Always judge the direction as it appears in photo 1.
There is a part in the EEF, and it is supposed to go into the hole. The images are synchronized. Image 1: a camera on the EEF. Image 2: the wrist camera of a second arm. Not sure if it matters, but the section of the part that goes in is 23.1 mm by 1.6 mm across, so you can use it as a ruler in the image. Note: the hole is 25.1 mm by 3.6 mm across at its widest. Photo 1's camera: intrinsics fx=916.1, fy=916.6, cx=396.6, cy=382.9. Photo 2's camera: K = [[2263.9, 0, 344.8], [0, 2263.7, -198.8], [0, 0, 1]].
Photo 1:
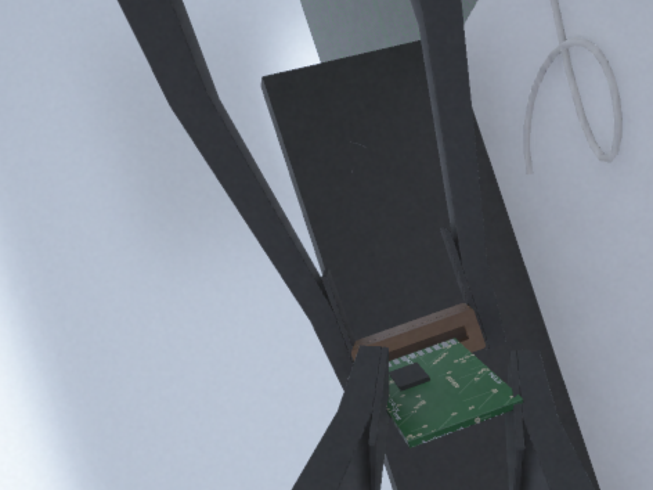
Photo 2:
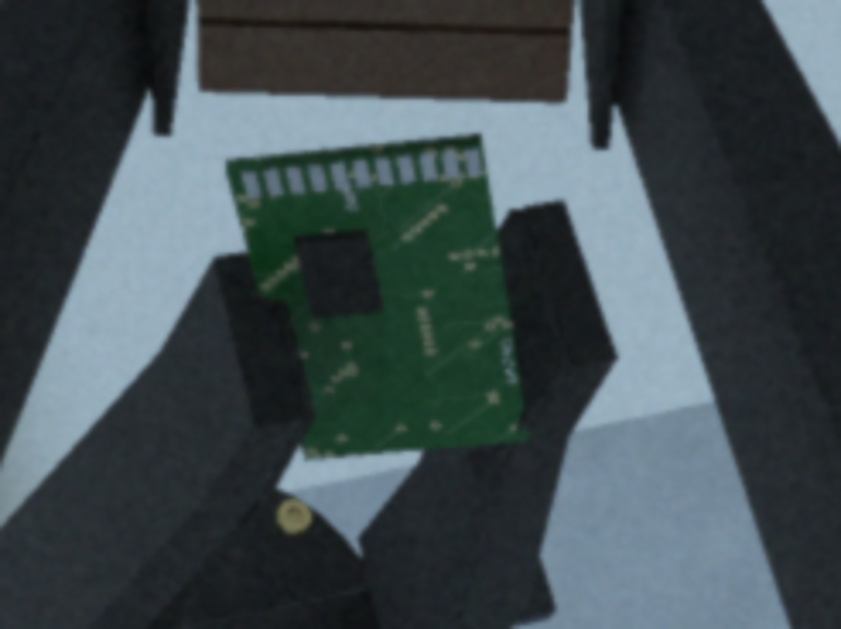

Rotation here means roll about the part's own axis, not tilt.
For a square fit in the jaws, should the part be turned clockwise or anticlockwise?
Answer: clockwise
